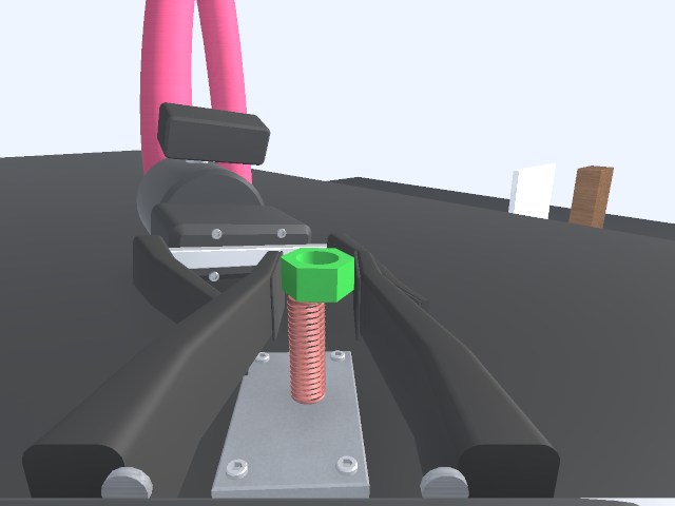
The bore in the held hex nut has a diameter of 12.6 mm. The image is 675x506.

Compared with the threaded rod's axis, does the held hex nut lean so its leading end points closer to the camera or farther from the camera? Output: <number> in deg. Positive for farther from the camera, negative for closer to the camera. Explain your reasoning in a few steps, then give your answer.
Leading end at [317, 289]
10 mm back along its center line: [317, 258]
If it were straight, that would be at [316, 258]
The difference has a component of 0.0 px farther from the camera
At about 1.07 px/mm, that's 0.0 / 1.07 = 0.0 mm
Its top leans asin(0.0 / 10) = 0° that way
Answer: 0
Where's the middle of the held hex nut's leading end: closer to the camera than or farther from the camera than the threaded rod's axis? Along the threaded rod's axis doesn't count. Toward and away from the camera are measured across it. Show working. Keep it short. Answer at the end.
Leading end at [317, 289], threaded rod at [306, 295]
Gap along the axis ≈ 3.3 mm
Pushed straight on, it lands at [317, 299]
Its miss has a component of 4.6 px closer to the camera
Scale that way ≈ 1.3 px/mm
Offset = 4.6 / 1.3 = 3.5 mm
Answer: closer
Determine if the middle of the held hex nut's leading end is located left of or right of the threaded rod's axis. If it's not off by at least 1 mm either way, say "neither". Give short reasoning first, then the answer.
Leading end at [317, 289], threaded rod at [306, 295]
Gap along the axis ≈ 3.3 mm
Pushed straight on, it lands at [317, 299]
Its miss has a component of 11.2 px right
Scale that way ≈ 3.27 px/mm
Offset = 11.2 / 3.27 = 3.4 mm
Answer: right
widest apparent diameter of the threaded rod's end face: 37 px
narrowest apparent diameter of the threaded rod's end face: 15 px
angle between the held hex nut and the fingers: 90°
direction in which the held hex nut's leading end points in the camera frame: [-0.03, 0.95, 0.30]
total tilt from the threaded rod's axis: 2°
